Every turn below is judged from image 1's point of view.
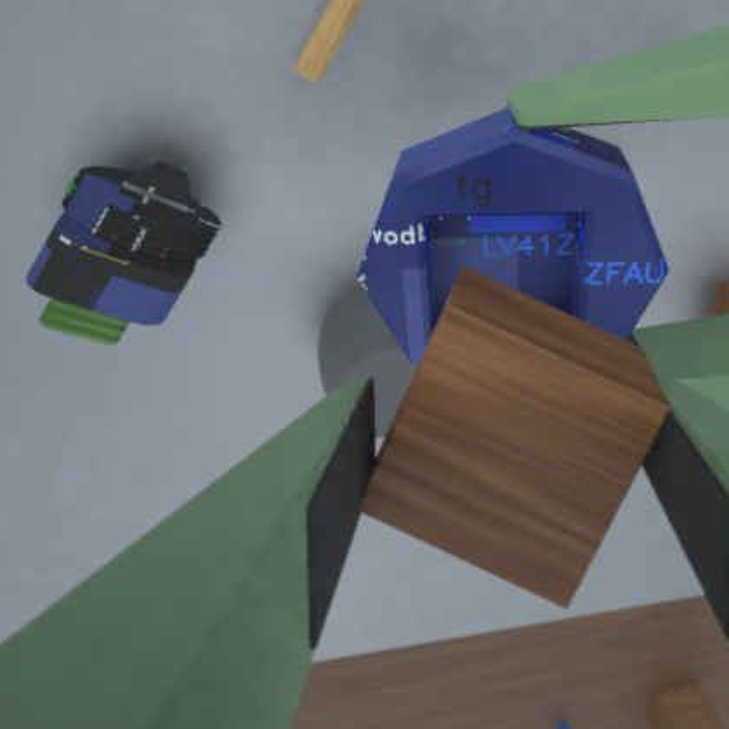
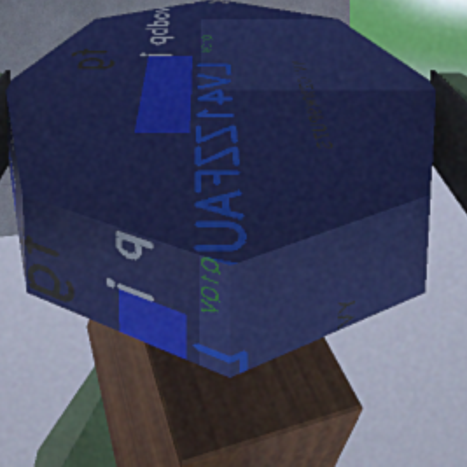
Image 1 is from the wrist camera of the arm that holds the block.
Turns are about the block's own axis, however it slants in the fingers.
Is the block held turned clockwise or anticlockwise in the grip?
Clockwise
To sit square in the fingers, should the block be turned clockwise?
No
